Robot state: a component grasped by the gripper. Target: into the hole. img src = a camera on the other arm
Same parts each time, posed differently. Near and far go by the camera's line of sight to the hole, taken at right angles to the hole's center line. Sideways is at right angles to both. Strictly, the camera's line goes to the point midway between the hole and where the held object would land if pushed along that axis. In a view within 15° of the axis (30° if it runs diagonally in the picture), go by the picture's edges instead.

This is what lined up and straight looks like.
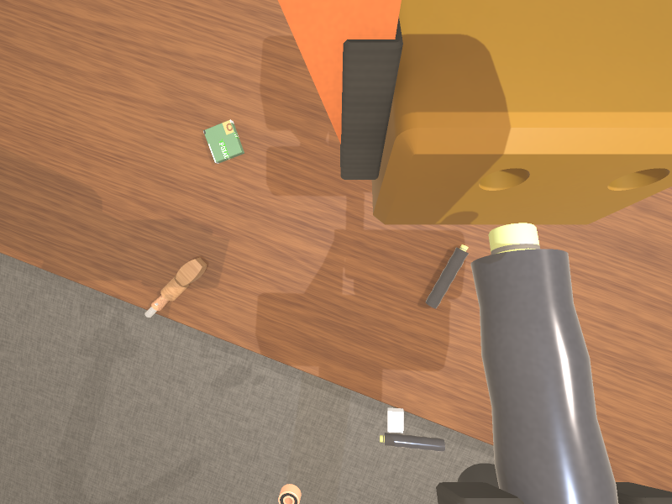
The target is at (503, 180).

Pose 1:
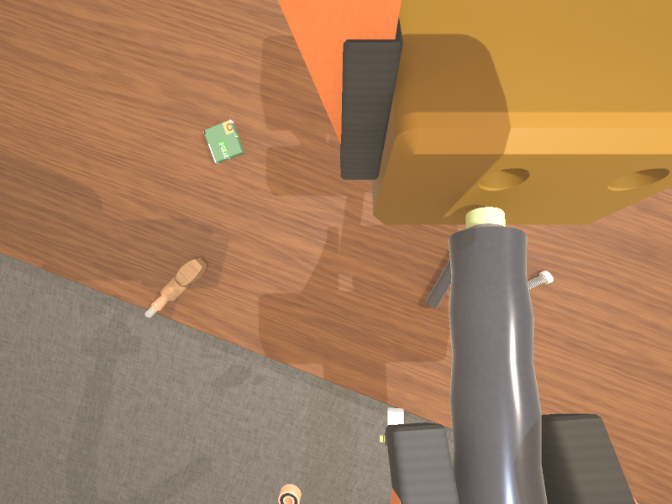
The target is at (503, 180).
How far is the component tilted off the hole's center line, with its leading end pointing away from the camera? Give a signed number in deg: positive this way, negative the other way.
3
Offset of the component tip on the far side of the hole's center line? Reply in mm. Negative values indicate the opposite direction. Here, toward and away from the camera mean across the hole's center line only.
7.3
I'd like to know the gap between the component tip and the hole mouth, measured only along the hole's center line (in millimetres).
2.7

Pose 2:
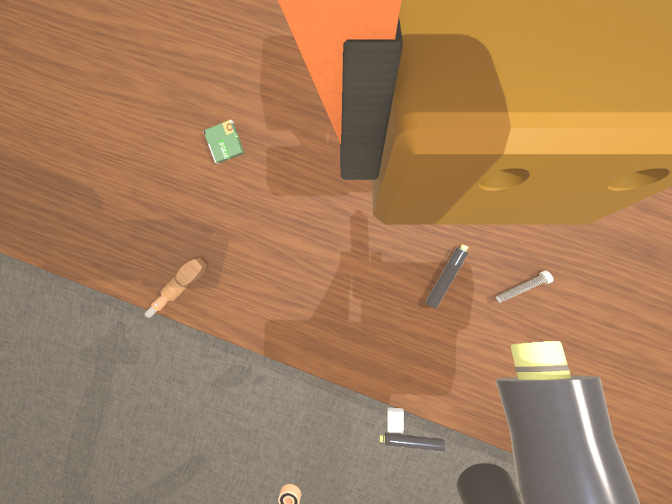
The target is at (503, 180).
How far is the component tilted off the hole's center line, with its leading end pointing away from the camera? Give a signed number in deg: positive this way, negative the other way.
2
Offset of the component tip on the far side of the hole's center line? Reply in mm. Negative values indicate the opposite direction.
3.6
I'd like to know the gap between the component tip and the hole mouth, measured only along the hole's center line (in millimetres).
26.0

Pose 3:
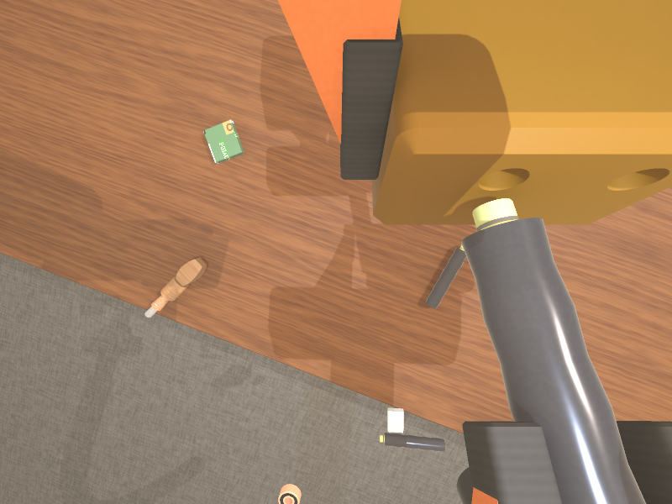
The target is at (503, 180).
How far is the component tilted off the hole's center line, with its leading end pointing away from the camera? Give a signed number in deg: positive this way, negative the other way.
-5
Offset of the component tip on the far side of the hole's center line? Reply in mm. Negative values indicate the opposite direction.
3.9
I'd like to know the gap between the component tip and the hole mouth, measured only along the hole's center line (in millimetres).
2.7

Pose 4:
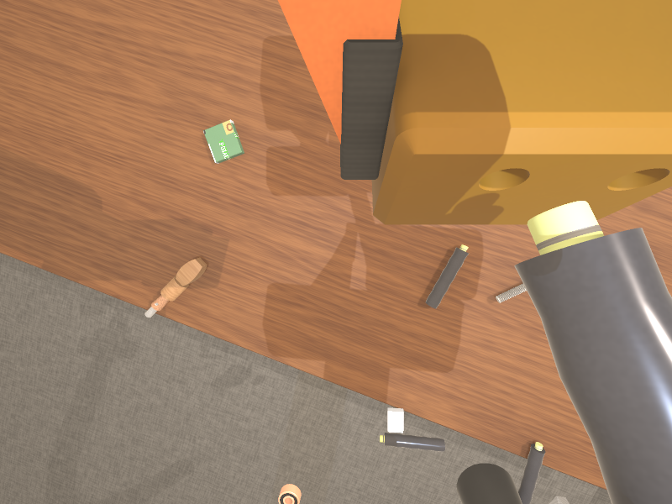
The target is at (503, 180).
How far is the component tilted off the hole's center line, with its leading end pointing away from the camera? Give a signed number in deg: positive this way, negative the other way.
-8
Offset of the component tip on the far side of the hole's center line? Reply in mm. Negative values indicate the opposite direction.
-8.5
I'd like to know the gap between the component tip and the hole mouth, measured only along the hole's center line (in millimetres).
10.0

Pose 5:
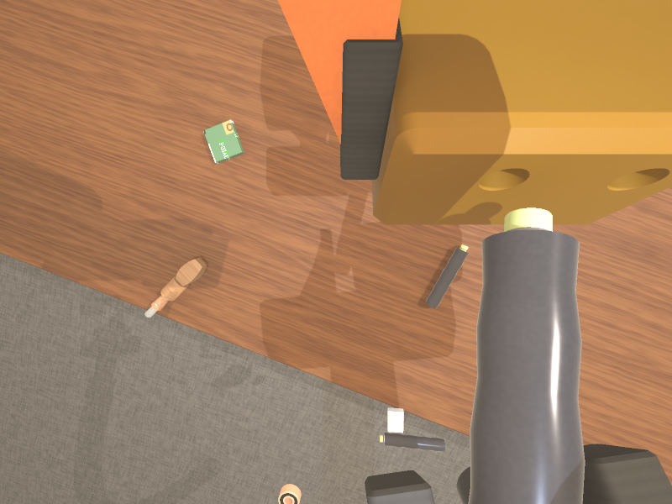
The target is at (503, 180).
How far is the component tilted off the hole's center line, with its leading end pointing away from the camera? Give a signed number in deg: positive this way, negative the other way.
6
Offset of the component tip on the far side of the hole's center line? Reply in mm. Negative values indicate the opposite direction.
2.1
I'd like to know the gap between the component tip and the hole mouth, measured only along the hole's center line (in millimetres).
6.3

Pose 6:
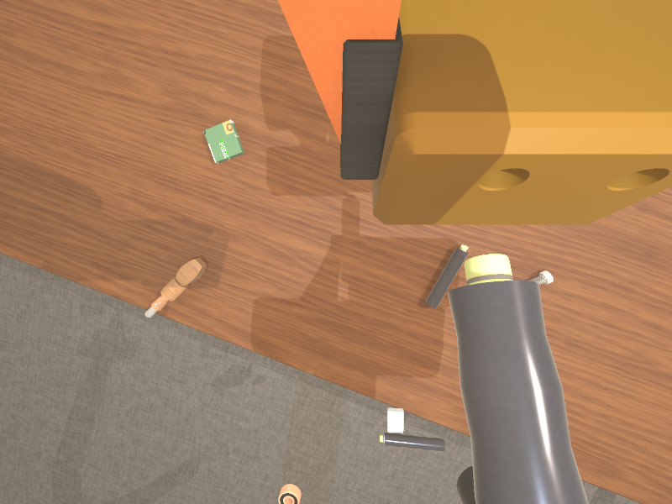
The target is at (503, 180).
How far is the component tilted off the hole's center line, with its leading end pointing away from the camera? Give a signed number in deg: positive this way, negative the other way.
2
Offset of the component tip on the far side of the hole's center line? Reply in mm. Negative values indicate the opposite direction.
0.8
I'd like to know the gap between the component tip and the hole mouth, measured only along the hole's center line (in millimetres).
13.0

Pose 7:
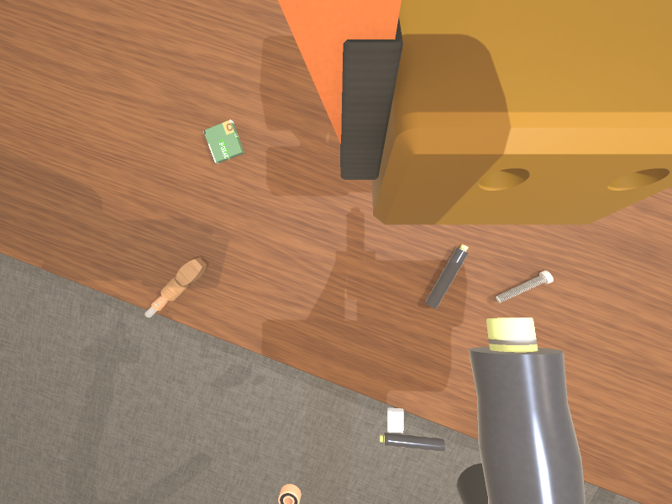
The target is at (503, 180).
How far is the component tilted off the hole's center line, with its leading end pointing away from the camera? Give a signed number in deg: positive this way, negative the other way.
-3
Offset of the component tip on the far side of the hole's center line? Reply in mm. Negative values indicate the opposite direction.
4.0
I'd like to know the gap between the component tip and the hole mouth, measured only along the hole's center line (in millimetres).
22.1
